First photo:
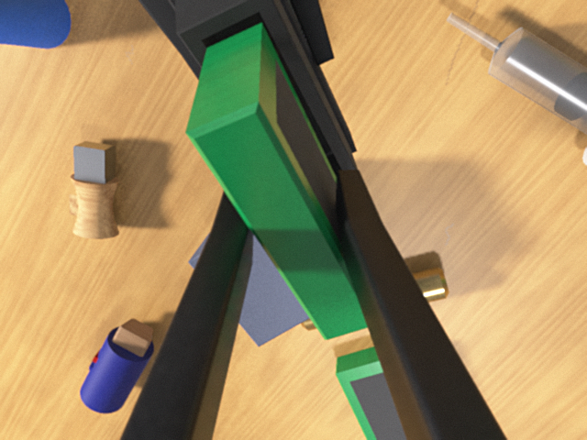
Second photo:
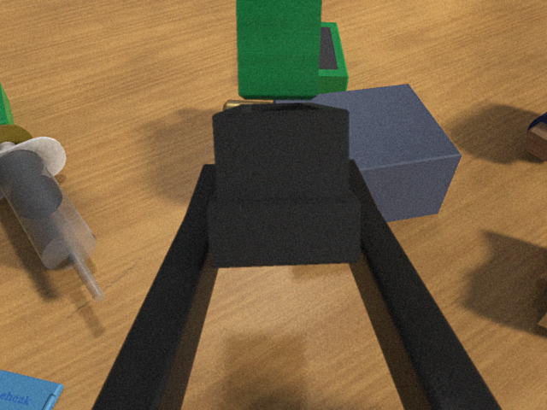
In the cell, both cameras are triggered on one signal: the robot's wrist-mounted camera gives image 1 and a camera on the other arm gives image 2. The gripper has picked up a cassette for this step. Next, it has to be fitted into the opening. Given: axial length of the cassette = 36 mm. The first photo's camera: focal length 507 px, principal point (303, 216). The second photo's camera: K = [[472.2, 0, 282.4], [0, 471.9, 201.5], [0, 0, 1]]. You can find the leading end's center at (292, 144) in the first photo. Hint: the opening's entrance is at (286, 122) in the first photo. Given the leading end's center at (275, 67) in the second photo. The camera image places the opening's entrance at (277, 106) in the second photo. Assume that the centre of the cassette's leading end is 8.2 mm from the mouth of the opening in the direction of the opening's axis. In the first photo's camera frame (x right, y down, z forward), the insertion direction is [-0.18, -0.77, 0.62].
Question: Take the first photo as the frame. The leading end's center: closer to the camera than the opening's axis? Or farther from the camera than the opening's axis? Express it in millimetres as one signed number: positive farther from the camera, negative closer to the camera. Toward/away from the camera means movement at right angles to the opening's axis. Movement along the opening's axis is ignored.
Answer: -0.1
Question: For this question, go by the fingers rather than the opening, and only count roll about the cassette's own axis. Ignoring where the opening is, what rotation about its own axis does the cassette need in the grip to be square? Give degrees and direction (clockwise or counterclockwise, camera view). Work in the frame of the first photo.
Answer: 23° clockwise
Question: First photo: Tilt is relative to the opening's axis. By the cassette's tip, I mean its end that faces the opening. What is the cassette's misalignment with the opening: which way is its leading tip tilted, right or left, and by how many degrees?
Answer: Right, 5 degrees
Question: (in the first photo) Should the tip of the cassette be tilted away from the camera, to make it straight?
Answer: No
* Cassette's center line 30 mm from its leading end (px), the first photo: (297, 226)
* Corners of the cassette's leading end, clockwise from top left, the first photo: (214, 48), (259, 27), (352, 218), (316, 230)
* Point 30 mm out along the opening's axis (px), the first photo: (308, 214)
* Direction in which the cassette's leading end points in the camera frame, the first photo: [-0.05, -0.63, 0.77]
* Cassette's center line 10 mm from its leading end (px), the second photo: (276, 16)
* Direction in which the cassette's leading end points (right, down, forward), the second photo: [-0.02, 0.89, 0.45]
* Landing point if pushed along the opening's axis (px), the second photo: (276, 106)
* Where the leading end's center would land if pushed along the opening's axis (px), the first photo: (286, 121)
